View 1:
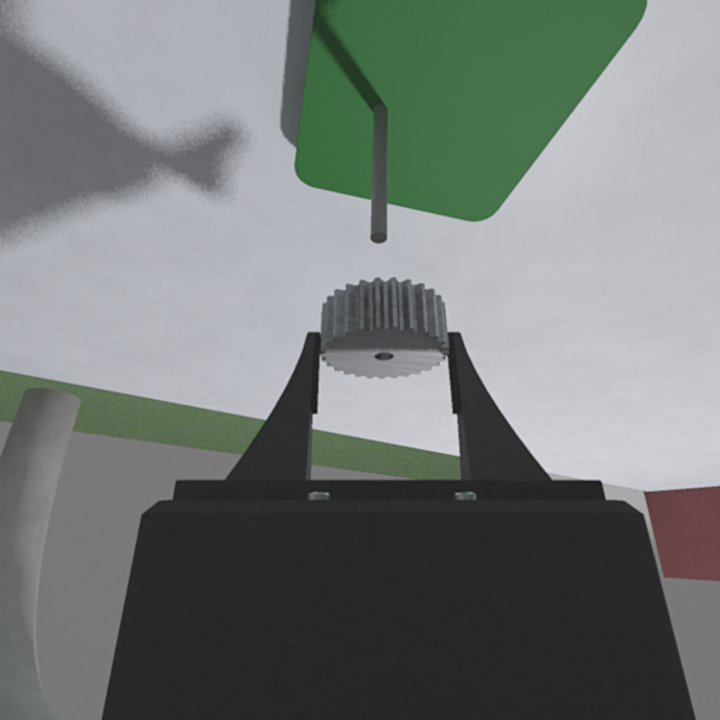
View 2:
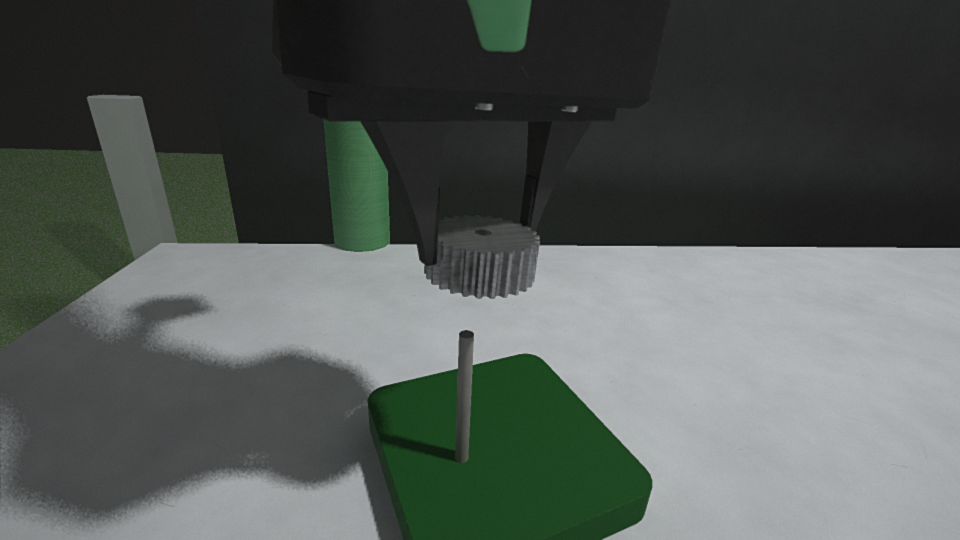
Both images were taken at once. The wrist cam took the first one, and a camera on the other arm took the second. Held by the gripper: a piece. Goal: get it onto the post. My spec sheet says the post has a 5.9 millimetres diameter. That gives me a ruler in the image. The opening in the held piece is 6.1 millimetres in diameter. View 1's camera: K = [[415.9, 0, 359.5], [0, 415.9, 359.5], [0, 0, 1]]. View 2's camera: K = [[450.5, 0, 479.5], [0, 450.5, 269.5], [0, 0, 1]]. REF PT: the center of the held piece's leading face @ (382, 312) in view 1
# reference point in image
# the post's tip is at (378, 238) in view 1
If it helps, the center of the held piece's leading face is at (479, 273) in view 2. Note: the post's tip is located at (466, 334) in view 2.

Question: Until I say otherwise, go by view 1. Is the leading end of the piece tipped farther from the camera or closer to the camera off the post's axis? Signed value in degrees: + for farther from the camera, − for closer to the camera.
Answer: -1
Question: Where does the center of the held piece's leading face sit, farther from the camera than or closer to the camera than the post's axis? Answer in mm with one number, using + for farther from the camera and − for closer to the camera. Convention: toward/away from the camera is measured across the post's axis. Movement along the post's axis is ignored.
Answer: 3.8
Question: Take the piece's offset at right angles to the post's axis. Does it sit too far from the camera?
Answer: Yes.
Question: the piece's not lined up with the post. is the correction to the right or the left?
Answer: to the left
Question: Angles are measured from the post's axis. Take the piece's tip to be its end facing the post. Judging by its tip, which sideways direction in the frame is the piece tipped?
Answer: Left
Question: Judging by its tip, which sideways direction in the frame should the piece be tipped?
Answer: Right
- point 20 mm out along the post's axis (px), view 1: (377, 287)
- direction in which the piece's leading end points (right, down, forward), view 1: [0.00, -0.92, 0.39]
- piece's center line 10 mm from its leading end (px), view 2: (481, 247)
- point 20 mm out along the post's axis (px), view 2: (468, 288)
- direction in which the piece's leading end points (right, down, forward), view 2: [-0.08, 0.91, 0.41]
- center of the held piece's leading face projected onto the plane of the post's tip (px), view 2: (476, 337)
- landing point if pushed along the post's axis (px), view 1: (383, 245)
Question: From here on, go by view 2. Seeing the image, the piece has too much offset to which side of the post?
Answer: The right
